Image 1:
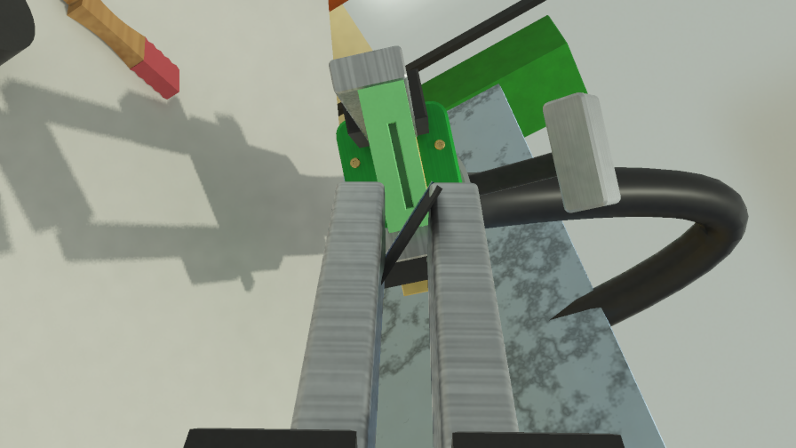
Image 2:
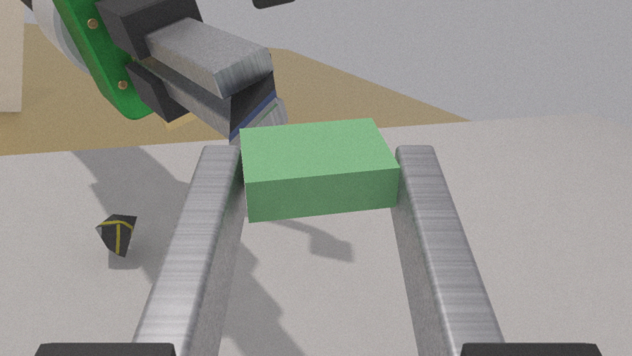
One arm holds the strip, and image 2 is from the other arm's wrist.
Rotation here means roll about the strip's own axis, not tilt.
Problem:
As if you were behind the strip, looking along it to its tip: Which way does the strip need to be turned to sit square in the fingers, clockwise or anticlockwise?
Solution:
Anticlockwise
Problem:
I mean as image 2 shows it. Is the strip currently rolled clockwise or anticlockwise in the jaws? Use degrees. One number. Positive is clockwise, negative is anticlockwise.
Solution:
-32
